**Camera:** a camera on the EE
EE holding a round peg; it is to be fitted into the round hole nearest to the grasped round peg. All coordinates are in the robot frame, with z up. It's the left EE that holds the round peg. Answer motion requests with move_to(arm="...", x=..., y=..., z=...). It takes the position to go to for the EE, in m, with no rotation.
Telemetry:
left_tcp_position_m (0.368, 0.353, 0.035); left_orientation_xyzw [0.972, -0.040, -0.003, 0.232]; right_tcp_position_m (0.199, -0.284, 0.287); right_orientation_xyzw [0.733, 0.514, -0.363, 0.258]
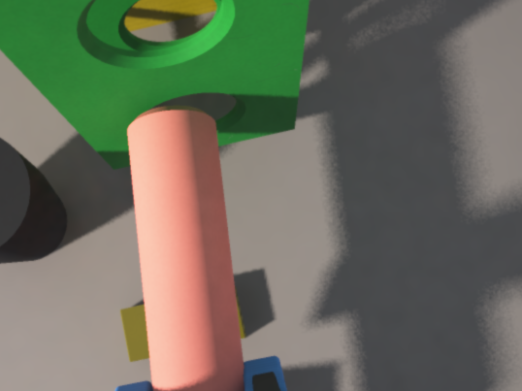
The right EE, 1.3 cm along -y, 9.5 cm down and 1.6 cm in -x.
move_to(arm="right", x=0.183, y=-0.297, z=0.192)

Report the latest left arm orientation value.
[0.972, -0.040, -0.003, 0.232]
